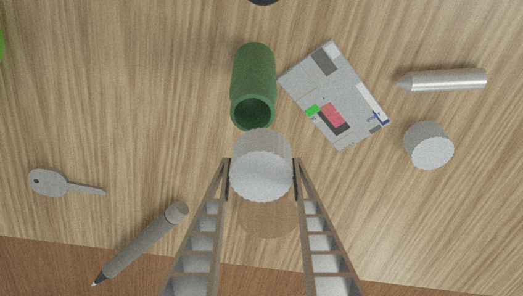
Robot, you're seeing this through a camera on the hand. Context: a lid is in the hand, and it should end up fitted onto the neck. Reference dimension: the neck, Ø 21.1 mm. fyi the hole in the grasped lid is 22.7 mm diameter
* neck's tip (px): [252, 114]
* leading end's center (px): [262, 153]
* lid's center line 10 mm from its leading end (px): [261, 166]
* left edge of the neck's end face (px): [230, 114]
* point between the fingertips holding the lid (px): [261, 161]
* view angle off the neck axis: 31.4 degrees
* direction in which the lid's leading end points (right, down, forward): [0.03, -0.54, 0.84]
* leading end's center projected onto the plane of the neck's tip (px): [262, 134]

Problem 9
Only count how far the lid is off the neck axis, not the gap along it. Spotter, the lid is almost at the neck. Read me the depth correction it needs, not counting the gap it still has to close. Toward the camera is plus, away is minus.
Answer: +10.9 mm

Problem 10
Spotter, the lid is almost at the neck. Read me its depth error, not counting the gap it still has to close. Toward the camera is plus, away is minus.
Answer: -10.9 mm

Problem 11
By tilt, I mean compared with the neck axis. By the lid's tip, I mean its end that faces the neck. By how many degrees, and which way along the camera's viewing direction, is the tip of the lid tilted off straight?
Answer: 3.7° away from the camera

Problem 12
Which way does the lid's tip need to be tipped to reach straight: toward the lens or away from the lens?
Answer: Toward the lens, by 3.7°.

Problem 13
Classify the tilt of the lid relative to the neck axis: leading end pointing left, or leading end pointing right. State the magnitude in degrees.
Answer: 1.8 degrees right
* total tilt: 4.1 degrees
